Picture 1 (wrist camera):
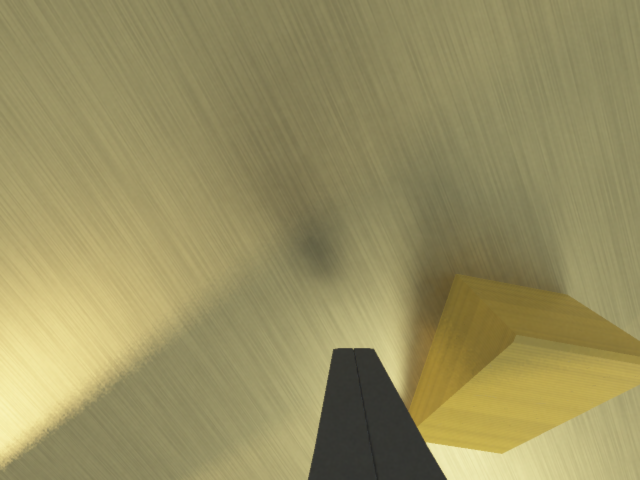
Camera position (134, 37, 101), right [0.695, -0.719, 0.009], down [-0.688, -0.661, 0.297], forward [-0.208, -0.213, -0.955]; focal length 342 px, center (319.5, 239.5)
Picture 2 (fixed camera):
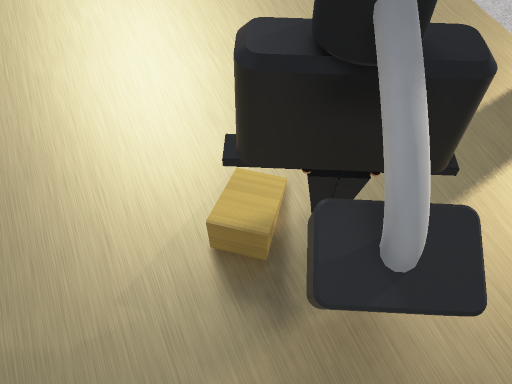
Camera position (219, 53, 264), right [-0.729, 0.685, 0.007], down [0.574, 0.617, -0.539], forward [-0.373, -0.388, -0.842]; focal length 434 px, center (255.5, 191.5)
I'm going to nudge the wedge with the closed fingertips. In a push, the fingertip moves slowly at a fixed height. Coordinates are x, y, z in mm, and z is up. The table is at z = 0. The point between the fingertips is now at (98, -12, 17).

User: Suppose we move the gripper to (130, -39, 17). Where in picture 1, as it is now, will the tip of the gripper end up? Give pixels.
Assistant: (501, 339)

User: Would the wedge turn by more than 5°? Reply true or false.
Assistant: true

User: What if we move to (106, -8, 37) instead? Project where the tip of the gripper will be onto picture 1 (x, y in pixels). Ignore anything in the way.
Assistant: (372, 374)
